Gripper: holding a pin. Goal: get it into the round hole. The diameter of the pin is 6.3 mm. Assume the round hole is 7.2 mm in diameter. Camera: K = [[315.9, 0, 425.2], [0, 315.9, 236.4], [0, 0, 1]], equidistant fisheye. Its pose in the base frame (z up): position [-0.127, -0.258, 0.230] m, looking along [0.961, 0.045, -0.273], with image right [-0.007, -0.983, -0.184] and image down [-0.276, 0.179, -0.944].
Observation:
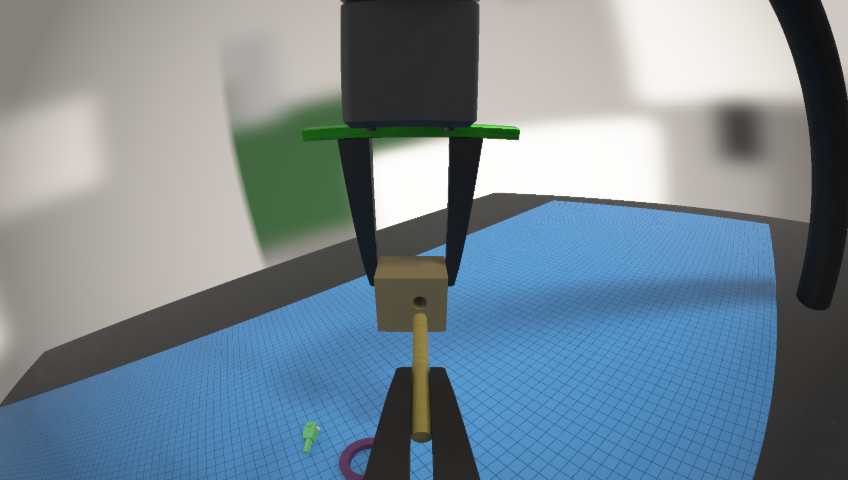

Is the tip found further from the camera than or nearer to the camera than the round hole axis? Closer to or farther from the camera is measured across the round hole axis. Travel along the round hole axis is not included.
nearer

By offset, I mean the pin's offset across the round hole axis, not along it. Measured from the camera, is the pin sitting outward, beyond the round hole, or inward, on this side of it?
Inward

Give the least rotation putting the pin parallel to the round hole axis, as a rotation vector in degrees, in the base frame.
[0, 0, 0]

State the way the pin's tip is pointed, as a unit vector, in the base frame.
[1.00, 0.00, 0.06]
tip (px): [420, 318]
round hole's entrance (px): [419, 302]
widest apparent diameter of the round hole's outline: 14 px
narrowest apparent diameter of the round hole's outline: 12 px
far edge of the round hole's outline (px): [419, 308]
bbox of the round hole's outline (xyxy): [413, 297, 426, 308]
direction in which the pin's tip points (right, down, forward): [-0.02, -0.33, 0.94]
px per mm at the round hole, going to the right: 1.9
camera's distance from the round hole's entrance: 16.6 cm
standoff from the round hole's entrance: 21 mm
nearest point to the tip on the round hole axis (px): [419, 326]
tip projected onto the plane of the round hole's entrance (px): [420, 295]
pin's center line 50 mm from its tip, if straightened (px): [420, 401]
